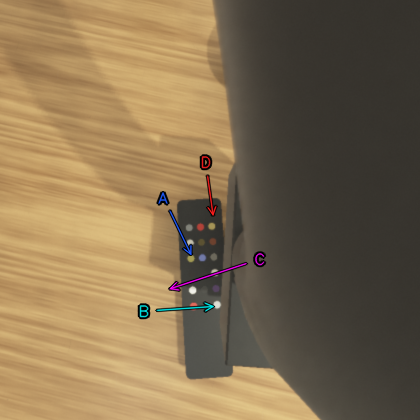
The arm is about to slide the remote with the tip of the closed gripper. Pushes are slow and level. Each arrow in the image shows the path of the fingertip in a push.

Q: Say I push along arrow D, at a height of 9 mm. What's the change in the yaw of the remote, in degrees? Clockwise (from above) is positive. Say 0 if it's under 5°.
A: 0
